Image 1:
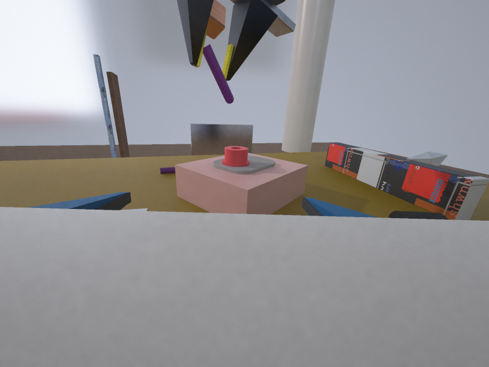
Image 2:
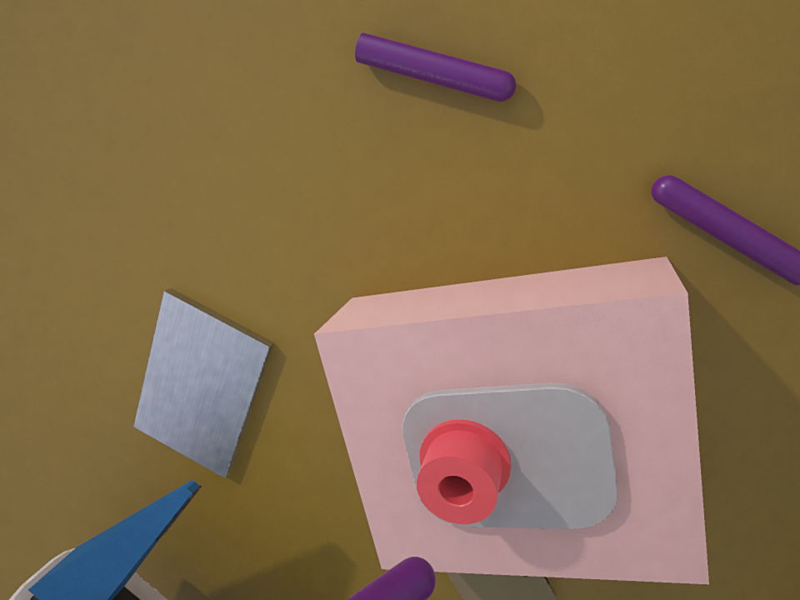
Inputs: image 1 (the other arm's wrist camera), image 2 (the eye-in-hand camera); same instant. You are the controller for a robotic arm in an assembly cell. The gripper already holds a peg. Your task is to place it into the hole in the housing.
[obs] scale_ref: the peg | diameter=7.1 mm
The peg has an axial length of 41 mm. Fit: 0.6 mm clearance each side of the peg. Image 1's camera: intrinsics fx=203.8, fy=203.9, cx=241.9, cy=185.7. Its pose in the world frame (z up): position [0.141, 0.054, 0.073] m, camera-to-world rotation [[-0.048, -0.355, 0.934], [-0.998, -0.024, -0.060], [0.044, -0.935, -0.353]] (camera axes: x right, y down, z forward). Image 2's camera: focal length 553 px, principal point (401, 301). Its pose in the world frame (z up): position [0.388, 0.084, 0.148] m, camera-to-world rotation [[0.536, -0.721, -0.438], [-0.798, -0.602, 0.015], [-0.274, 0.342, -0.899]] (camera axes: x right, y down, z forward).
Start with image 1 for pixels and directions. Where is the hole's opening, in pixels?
(236, 148)
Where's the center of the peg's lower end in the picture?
(231, 103)
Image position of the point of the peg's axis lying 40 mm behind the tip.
(205, 47)
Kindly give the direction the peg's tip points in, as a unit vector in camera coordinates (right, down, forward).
[0.40, 0.71, 0.57]
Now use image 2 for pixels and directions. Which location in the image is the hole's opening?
(455, 491)
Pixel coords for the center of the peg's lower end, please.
(429, 568)
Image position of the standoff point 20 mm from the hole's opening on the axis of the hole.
(437, 555)
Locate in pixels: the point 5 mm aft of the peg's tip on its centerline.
(408, 584)
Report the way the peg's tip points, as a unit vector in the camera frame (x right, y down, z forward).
[0.74, -0.21, 0.64]
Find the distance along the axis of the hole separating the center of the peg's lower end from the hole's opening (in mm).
34 mm
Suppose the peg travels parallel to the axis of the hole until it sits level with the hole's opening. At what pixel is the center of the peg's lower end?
(463, 453)
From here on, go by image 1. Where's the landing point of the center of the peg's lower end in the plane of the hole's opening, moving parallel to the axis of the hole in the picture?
(230, 145)
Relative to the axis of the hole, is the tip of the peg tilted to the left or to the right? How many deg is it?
Right, 26.8°
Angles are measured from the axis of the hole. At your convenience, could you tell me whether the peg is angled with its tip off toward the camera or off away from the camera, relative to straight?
Away
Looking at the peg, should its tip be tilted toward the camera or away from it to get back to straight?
toward
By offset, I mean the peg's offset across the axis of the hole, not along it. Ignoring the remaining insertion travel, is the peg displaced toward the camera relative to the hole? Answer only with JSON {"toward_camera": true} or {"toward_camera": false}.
{"toward_camera": false}
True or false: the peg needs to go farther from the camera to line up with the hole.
False
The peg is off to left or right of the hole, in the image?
Left
